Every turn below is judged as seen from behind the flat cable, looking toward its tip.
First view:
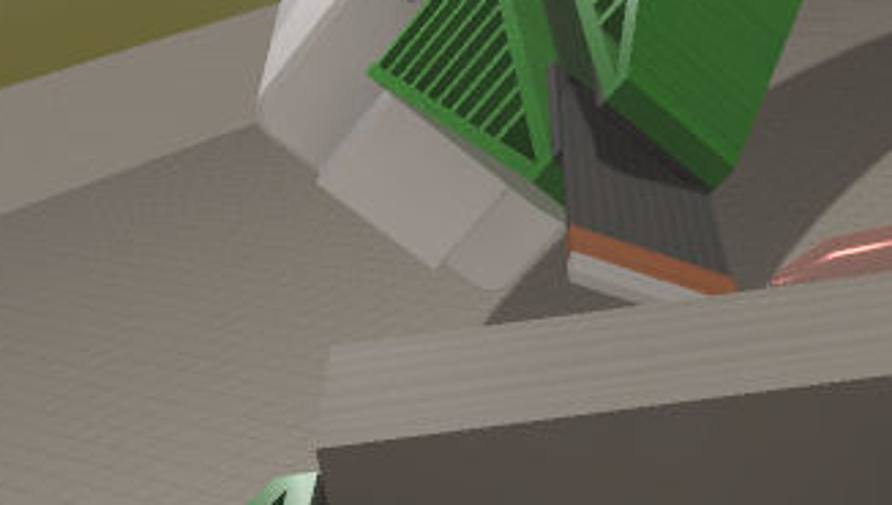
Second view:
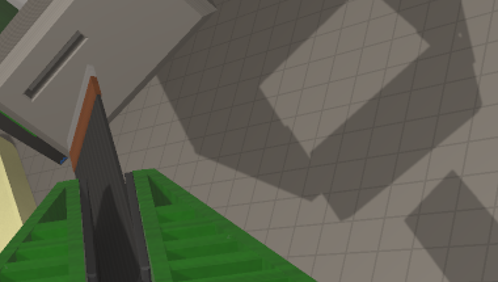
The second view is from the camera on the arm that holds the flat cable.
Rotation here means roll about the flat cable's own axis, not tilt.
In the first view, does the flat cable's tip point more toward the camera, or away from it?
Toward
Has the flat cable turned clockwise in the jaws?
Yes
